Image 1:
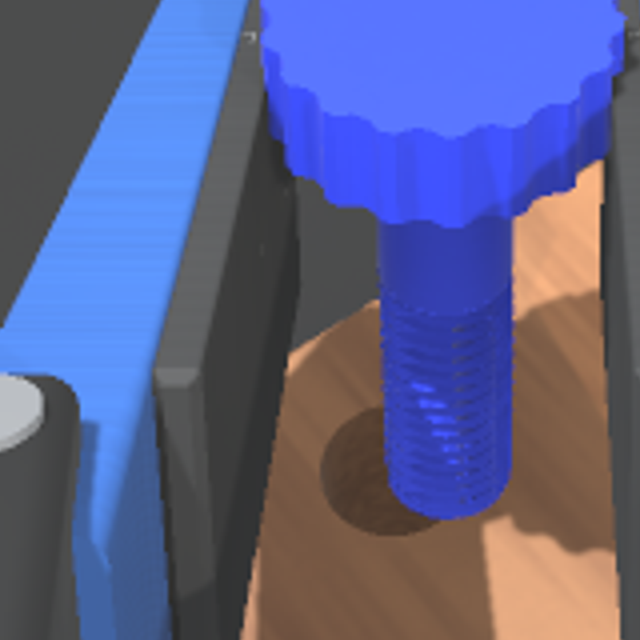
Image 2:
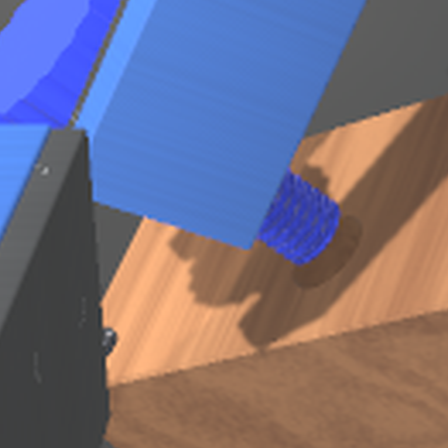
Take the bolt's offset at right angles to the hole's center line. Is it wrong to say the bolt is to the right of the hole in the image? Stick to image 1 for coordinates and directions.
No

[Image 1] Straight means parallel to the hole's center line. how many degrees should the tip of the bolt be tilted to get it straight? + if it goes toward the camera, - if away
-7°

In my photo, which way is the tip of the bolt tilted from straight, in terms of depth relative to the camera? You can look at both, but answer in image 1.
Toward the camera

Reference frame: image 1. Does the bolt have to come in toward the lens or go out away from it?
out

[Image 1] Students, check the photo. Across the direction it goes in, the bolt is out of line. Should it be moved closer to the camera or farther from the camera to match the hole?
Farther
